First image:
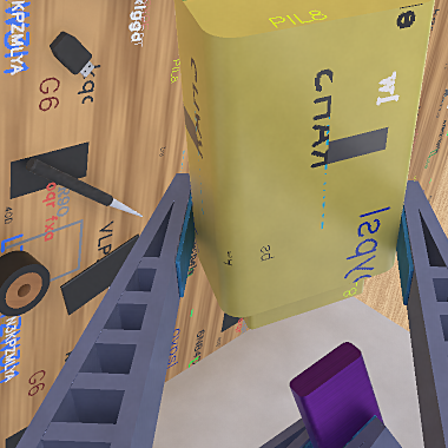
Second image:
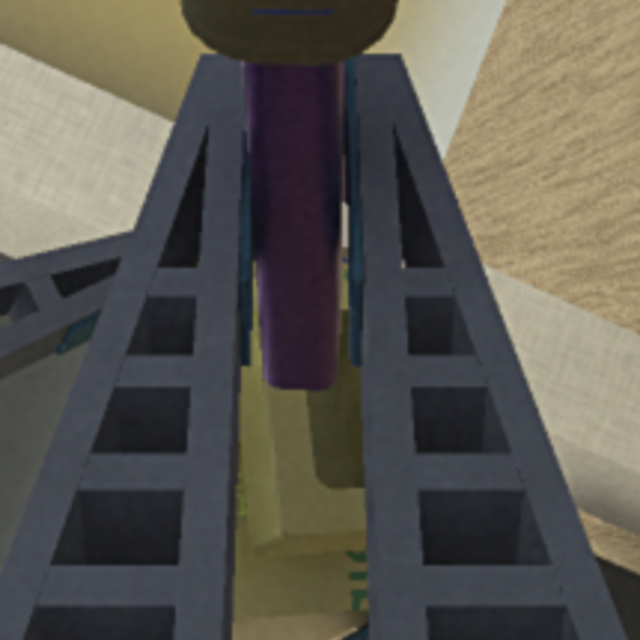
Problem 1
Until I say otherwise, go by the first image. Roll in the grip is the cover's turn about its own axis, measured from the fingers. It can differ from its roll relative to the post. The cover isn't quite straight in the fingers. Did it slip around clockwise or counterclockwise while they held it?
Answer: It slipped around counterclockwise, 24.7 degrees.

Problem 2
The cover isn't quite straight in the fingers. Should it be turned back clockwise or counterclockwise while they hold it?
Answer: It should be turned back clockwise, 24.7 degrees.

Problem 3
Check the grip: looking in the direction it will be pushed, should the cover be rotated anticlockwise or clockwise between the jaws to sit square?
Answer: It should be rotated clockwise between the jaws.

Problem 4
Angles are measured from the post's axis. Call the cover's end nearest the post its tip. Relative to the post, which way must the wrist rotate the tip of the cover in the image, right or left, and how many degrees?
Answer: Right, 14.2 degrees

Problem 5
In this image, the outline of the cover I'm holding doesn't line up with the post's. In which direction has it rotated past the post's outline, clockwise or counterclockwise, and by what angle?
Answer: Clockwise, 11.2°.

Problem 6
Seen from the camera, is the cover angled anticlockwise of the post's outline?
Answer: No

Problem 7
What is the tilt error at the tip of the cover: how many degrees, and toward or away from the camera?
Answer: 14.7° away from the camera

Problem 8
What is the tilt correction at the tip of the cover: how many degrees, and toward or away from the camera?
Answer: 14.7° toward the camera

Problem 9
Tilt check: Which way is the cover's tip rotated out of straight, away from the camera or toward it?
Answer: The tip is rotated 14.7° away from the camera.

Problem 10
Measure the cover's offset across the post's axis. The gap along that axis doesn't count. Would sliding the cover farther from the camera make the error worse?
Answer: Yes

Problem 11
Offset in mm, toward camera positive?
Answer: -3.1 mm

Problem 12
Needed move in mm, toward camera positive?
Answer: 3.1 mm
